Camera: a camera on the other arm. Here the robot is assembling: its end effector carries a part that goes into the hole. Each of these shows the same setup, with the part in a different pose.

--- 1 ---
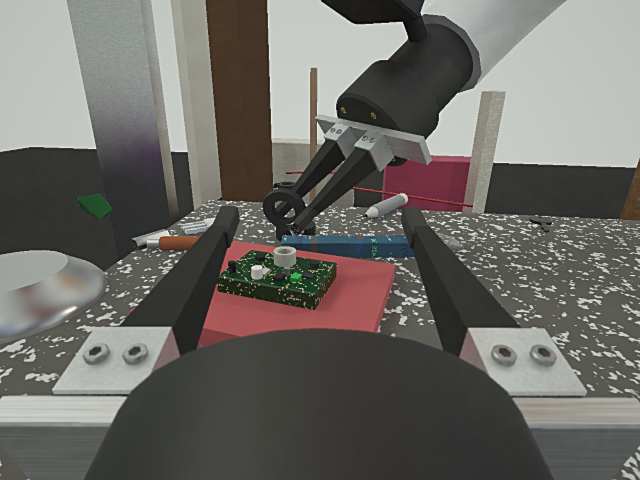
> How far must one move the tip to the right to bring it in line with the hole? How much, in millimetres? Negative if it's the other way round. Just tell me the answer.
-10.9
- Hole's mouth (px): (284, 250)
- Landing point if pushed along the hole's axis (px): (298, 246)
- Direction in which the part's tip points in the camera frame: [0.43, 0.78, 0.46]
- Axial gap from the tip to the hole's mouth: 10.7 mm

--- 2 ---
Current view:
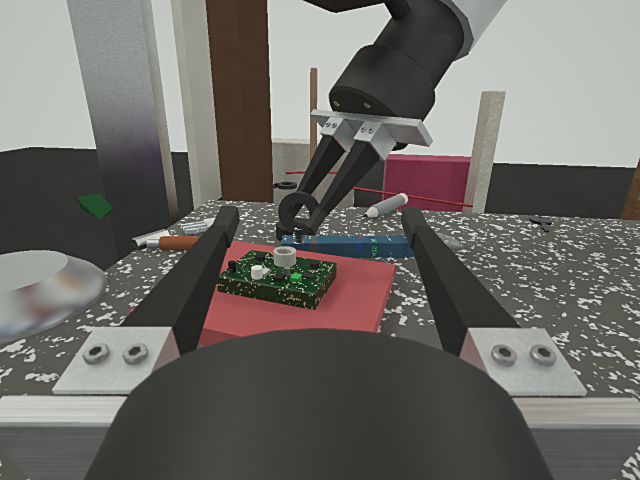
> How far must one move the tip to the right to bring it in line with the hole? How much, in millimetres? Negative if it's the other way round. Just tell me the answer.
-10.8
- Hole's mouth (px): (284, 250)
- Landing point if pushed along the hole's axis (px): (298, 247)
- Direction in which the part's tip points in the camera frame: [-0.05, 0.93, 0.36]
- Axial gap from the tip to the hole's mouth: 4.4 mm

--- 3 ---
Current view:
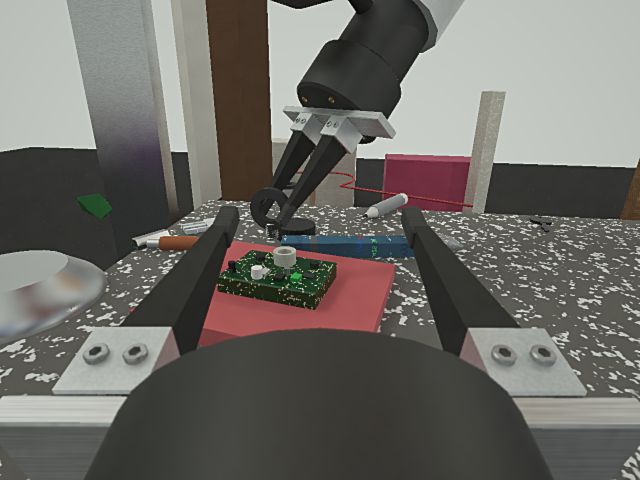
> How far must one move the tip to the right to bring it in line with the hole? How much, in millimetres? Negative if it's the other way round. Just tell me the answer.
9.5
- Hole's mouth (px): (284, 250)
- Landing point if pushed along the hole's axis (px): (272, 244)
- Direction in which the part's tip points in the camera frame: [0.00, 0.94, 0.33]
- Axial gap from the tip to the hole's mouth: 5.7 mm

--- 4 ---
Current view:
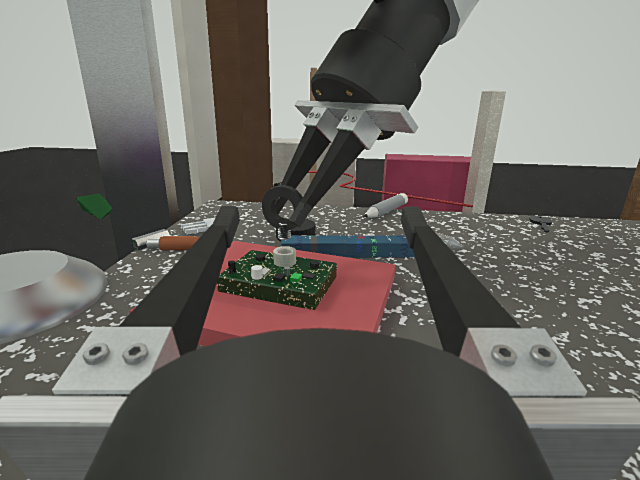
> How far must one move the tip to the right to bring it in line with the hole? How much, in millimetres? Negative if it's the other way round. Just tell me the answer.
0.0
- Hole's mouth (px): (284, 250)
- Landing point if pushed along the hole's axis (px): (284, 250)
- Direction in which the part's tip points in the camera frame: [-0.02, 0.93, 0.37]
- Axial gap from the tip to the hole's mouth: 10.8 mm

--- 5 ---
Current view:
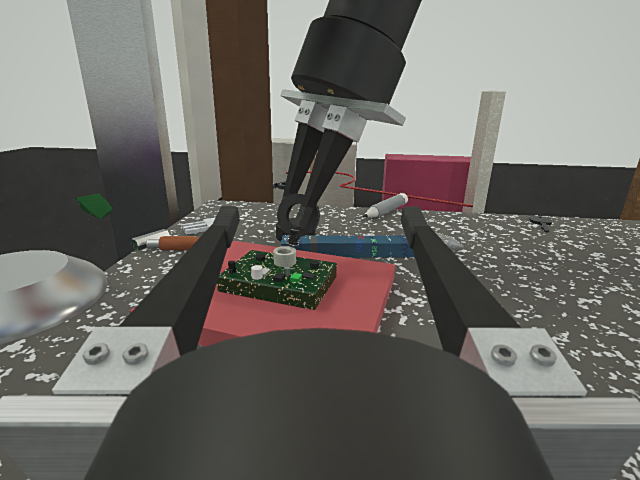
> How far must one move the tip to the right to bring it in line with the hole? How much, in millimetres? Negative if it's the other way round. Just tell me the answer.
-5.8
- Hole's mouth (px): (284, 250)
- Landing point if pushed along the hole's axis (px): (292, 248)
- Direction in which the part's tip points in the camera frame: [-0.22, 0.97, 0.13]
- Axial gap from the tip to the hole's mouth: 3.3 mm

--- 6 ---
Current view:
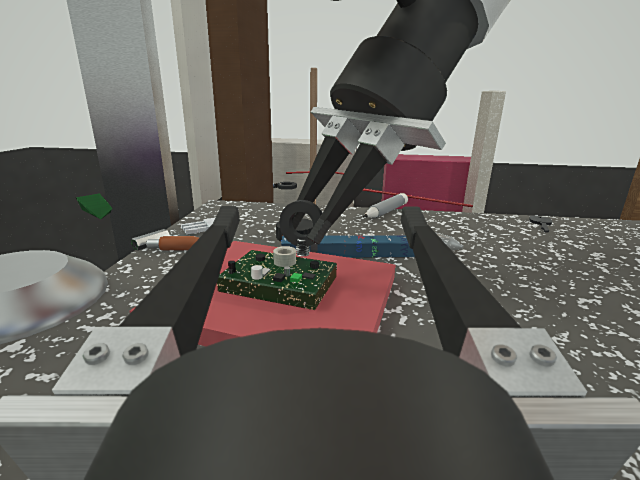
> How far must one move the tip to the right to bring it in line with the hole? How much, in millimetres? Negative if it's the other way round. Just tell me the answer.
-13.4
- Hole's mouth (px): (284, 250)
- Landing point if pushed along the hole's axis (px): (302, 259)
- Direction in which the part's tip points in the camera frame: [0.00, 0.96, 0.28]
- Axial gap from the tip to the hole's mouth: 3.6 mm

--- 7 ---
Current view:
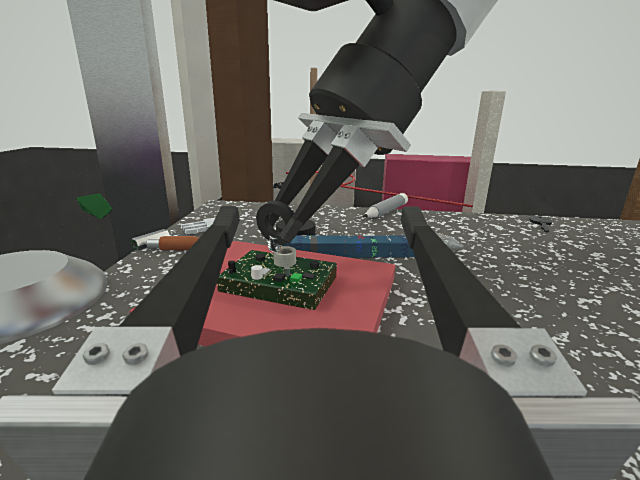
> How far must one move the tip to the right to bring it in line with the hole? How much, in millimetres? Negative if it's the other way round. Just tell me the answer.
7.9
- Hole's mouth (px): (284, 250)
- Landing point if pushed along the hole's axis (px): (274, 250)
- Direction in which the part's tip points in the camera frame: [-0.16, 0.82, 0.55]
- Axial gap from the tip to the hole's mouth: 1.3 mm

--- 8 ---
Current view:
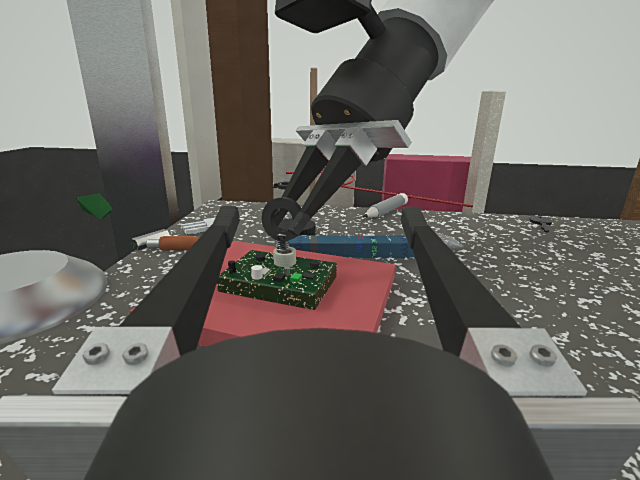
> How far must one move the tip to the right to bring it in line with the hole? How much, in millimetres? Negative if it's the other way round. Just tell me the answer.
1.6
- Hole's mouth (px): (284, 250)
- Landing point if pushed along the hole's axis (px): (282, 250)
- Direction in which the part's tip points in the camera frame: [-0.03, 0.97, 0.22]
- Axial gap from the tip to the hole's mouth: 0.8 mm
